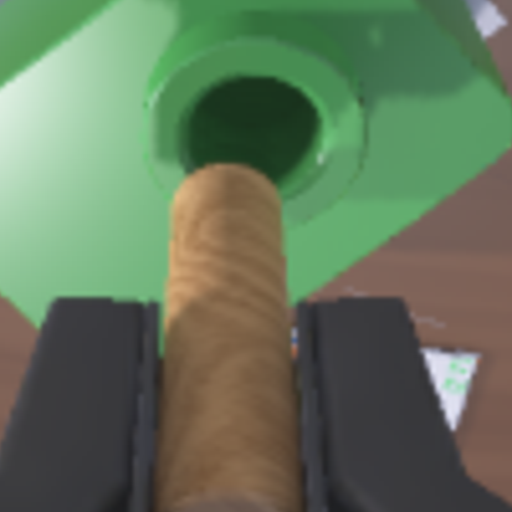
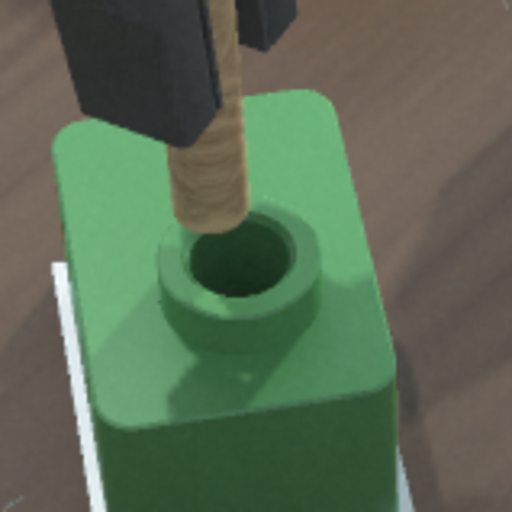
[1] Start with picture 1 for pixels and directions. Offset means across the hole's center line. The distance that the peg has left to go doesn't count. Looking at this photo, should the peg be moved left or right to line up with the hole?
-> It should be moved right.
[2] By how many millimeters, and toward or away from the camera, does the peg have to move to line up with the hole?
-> 5.5 mm toward the camera.
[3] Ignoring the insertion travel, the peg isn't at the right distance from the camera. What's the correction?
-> Bring it closer to the camera.
